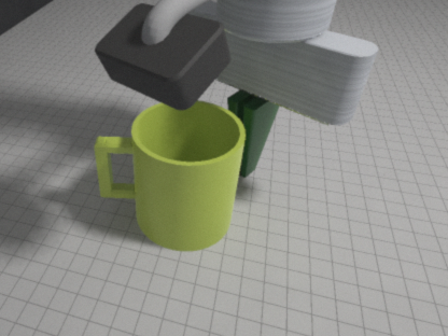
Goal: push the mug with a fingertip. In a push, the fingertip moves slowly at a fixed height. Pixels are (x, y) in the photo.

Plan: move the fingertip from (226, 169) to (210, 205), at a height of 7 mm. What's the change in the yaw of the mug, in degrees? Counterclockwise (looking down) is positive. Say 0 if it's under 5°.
-25
